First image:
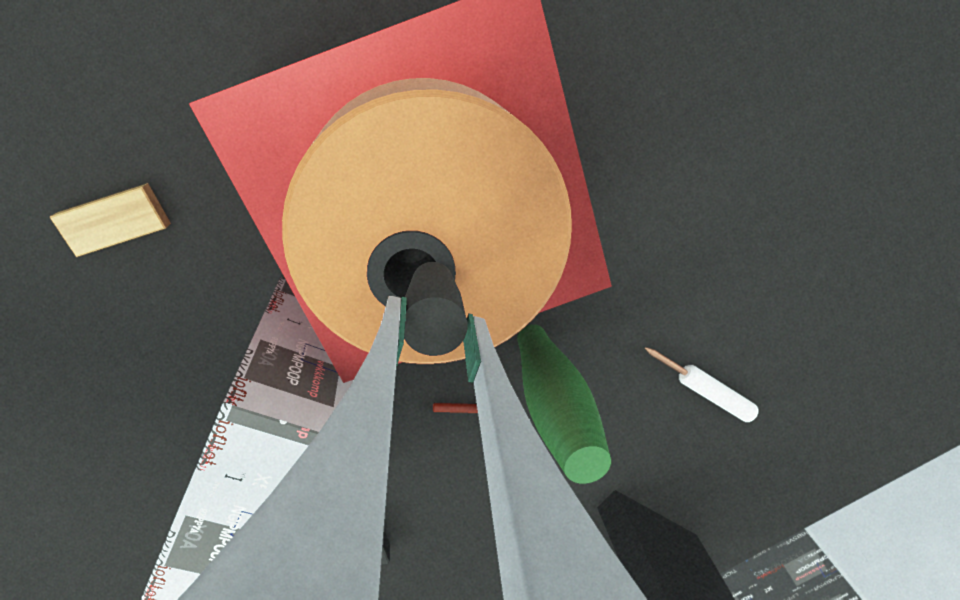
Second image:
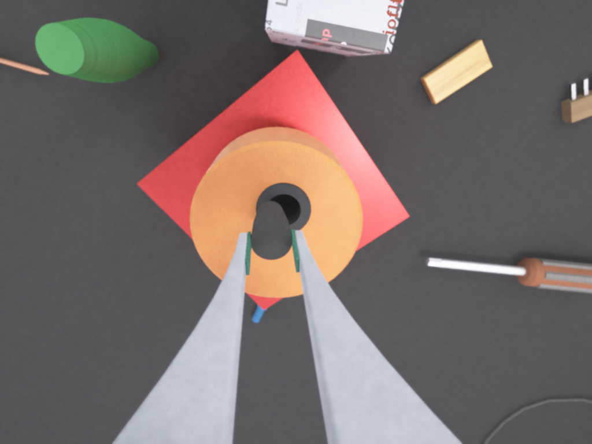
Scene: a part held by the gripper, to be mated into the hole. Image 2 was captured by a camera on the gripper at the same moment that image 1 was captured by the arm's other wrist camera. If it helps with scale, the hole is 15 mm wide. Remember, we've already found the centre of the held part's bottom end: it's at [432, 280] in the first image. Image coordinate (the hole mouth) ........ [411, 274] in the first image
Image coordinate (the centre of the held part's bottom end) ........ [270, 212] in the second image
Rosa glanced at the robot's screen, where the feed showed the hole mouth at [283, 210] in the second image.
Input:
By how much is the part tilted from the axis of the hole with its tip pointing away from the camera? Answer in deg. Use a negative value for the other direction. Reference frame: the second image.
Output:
0

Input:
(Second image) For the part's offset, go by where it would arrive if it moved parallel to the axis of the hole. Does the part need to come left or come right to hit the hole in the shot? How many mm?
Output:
Right, 5.7 mm

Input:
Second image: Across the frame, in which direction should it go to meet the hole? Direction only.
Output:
right

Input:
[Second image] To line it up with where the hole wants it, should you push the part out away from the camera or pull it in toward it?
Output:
Pull in

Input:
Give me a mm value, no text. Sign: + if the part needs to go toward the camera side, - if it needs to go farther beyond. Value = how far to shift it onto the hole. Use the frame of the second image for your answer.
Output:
0.7
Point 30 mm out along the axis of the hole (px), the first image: [415, 328]
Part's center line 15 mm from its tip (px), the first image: [433, 304]
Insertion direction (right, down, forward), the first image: [-0.13, -0.43, 0.90]
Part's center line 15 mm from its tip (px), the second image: [270, 227]
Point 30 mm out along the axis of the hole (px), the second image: [283, 243]
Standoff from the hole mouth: 1.4 mm
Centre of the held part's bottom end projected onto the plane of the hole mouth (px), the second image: [270, 211]
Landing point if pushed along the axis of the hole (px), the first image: [432, 278]
